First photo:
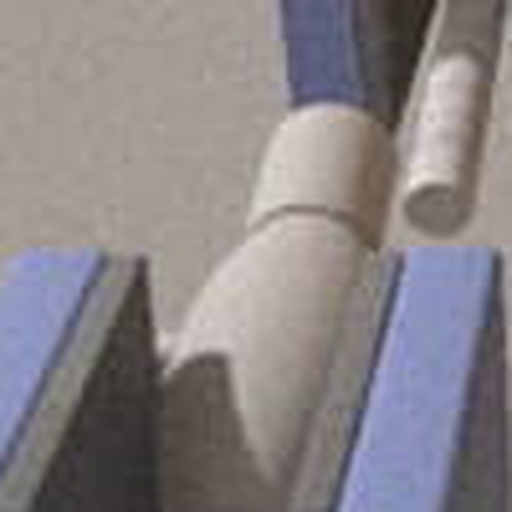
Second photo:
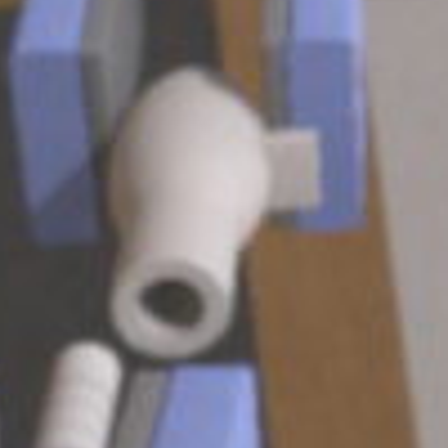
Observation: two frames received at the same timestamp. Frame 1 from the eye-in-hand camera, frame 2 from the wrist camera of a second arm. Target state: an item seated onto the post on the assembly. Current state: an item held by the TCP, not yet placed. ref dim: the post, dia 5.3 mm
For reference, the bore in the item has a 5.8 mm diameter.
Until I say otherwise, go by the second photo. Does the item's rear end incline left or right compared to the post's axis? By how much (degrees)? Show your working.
Leading end at [170, 307]
30 mm back along its center line: [194, 147]
If it were straight, that would be at [196, 151]
The difference has a component of 3.1 px left
At about 10.63 px/mm, that's 3.1 / 10.63 = 0.3 mm
Its rear end leans asin(0.3 / 30) = 1° that way, so its leading end points right
Answer: left, 1°
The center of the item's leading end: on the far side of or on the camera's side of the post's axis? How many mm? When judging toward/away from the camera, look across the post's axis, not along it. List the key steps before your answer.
The second photo: leading end at [170, 307], post at [86, 372]
The first photo: leading end at [335, 154], post at [438, 210]
Let g be the gap along the axis, d the offset away from the second photo's camera, and s the offset to the right in the second photo
s ≈ 5.7 mm
In the second photo it looks 6.4 mm out along the axis: 0.52 g - 0.85 d + 0.02 s = 6.4
In the first photo it looks -2.8 mm out along the axis: 0.65 g + 0.68 d + 0.34 s = -2.8
Solving: g = 0.3 mm, d = -7.2 mm
Answer: camera's side, 7.2 mm
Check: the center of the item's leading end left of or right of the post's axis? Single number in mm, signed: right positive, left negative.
+5.7
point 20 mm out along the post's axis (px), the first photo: [403, 398]
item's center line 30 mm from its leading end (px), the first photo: [265, 443]
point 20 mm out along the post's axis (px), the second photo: [112, 258]
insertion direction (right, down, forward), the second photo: [0.09, 0.33, -0.94]
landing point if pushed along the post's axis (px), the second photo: [170, 309]
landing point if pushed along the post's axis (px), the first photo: [335, 152]
